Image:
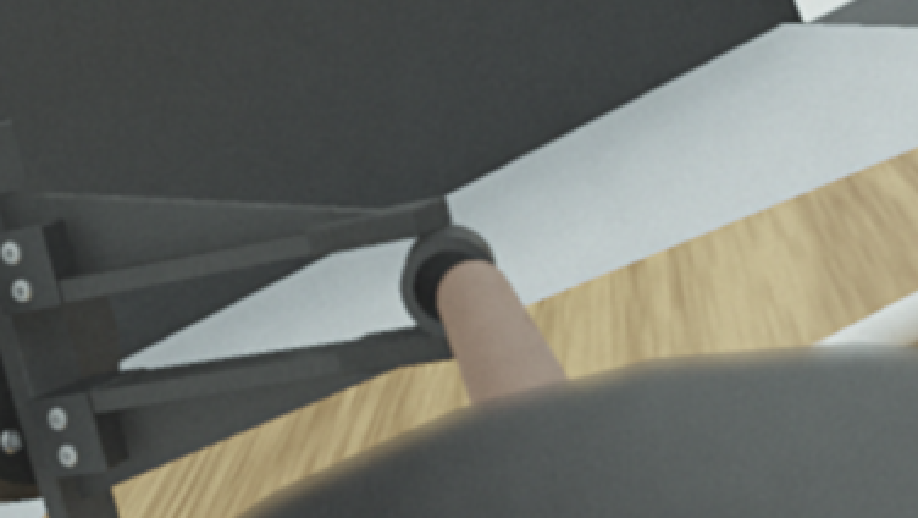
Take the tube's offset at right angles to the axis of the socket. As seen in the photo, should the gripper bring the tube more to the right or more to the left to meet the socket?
It should bring it more to the left.
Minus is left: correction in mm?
-4.4 mm
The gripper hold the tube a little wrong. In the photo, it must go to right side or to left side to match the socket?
Left side
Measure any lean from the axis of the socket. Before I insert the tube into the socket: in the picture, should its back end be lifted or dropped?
Lifted
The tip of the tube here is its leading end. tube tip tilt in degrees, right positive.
-4
